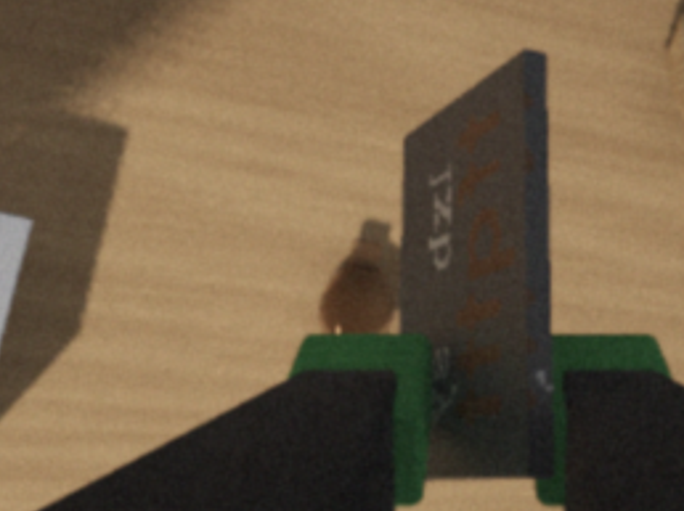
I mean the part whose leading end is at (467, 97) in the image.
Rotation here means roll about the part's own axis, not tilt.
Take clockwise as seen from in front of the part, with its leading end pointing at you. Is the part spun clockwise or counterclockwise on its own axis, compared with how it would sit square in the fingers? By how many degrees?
27° counterclockwise
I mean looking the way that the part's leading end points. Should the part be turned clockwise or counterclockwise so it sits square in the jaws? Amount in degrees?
27° counterclockwise
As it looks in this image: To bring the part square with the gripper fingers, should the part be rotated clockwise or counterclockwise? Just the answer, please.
Counterclockwise
